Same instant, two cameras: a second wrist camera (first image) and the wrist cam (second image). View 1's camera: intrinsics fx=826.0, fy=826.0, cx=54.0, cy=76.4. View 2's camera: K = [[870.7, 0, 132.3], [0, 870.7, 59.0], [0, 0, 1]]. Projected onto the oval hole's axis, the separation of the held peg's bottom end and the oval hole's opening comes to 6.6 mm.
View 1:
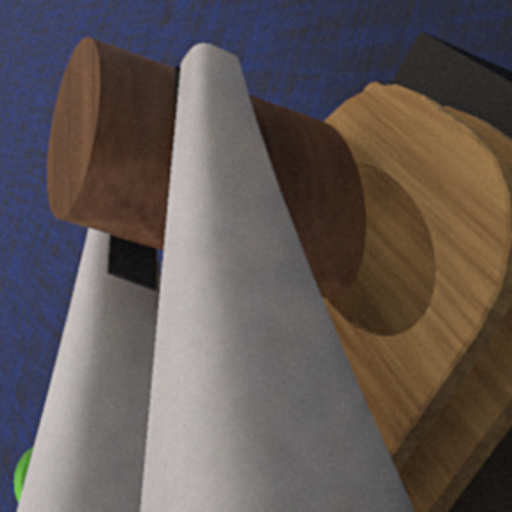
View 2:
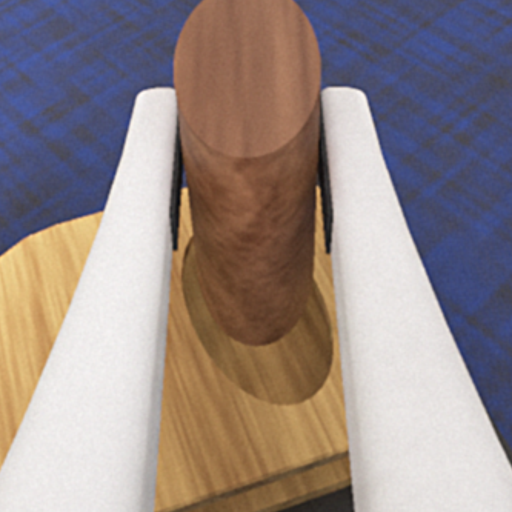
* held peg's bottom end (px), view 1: x=320, y=203
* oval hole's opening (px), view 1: x=361, y=241
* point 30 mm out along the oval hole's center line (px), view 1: x=193, y=181
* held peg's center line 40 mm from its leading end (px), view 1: x=88, y=126
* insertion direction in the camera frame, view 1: [0.91, 0.34, 0.24]
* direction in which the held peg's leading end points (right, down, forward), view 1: [0.92, 0.32, 0.23]
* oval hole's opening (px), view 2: x=254, y=301
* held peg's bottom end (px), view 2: x=254, y=252
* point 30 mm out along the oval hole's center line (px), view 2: x=254, y=183
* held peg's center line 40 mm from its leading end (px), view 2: x=246, y=74
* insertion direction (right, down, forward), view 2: [0.09, 0.74, 0.66]
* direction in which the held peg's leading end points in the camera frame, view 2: [0.12, 0.74, 0.67]
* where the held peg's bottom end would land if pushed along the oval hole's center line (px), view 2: x=254, y=275
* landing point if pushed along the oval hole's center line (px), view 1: x=354, y=216

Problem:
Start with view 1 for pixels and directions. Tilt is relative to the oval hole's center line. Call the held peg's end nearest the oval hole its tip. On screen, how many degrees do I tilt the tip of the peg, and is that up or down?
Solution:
2°, down

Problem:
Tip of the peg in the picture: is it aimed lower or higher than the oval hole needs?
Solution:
higher

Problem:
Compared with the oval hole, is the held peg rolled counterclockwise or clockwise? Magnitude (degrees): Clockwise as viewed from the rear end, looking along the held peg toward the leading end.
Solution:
clockwise, 21 degrees

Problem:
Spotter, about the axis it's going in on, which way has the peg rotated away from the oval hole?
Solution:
Clockwise

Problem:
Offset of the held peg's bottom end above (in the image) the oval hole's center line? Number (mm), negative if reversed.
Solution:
3

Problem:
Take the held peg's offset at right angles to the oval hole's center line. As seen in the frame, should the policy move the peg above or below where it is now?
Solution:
Below

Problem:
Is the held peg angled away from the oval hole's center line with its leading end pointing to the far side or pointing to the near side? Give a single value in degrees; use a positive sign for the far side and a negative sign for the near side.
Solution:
-1

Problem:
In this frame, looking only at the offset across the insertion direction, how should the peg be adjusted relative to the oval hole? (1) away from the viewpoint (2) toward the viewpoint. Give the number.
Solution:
2

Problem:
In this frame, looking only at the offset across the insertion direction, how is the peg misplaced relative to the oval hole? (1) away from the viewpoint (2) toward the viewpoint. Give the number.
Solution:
1

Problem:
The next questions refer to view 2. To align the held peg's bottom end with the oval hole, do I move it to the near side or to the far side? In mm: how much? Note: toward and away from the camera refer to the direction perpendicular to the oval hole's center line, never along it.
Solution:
near side, 5 mm
